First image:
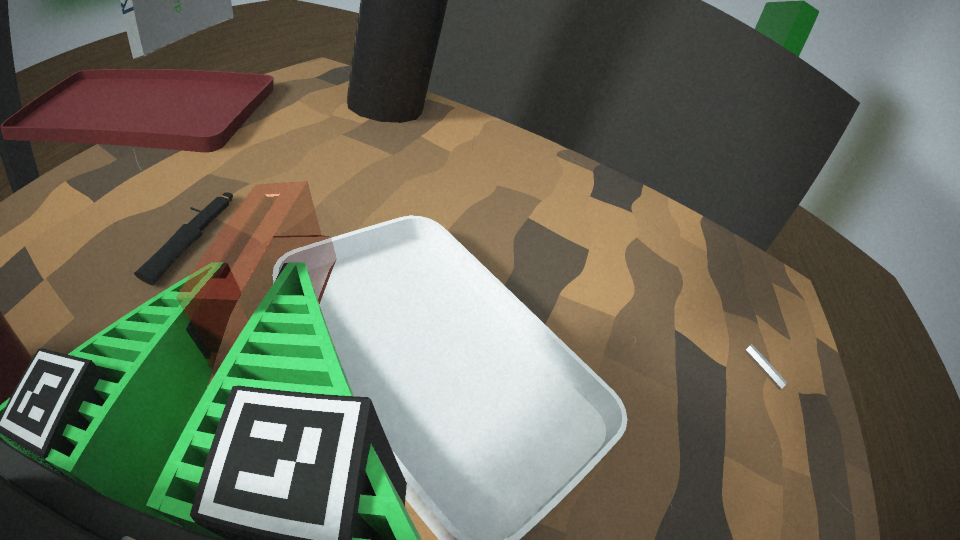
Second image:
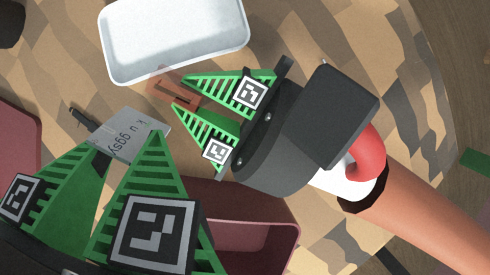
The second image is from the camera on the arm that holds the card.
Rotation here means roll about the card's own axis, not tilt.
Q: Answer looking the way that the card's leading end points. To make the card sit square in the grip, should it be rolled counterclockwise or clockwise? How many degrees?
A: 28 degrees counterclockwise
